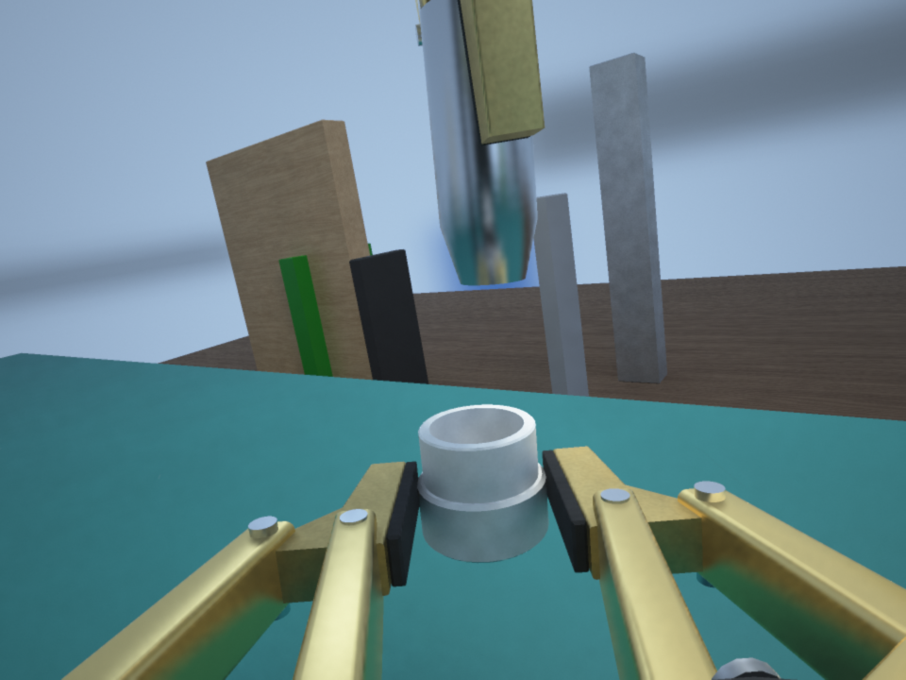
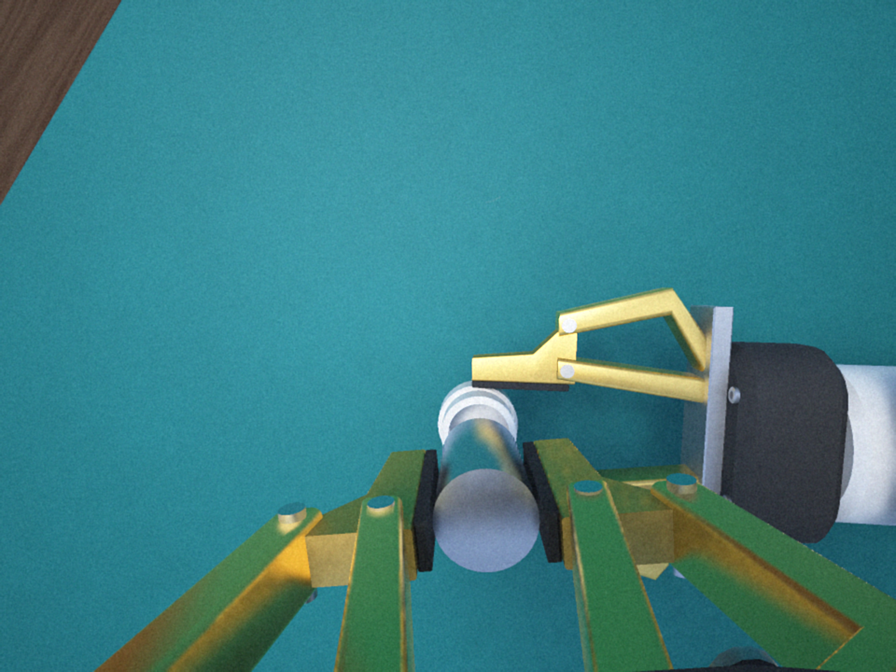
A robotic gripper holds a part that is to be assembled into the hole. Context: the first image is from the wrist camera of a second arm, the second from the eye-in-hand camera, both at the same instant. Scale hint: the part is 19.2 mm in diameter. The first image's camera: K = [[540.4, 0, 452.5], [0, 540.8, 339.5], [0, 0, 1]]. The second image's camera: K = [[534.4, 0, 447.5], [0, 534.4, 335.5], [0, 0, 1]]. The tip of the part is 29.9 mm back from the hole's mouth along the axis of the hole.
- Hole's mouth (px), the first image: [476, 424]
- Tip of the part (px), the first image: [492, 280]
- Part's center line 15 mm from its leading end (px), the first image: [486, 204]
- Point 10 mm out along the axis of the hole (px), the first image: [472, 379]
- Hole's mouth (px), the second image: [478, 434]
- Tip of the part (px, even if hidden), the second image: [478, 442]
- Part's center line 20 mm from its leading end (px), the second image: [481, 466]
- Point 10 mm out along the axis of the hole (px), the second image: [479, 442]
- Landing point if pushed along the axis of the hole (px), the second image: [476, 416]
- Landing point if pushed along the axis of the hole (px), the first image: [503, 420]

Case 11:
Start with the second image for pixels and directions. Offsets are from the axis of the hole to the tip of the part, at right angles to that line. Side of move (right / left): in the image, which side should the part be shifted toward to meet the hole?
Right

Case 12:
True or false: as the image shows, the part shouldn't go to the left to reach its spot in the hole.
True

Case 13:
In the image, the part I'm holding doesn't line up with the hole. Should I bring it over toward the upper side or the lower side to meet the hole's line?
lower

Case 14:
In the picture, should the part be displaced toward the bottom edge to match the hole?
Yes

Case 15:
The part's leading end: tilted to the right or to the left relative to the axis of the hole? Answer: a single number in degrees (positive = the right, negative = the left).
0

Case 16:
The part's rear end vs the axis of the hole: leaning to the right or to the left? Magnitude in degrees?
0 degrees

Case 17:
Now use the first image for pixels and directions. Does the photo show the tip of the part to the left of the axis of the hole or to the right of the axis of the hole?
Right

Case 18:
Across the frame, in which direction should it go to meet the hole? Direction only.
left
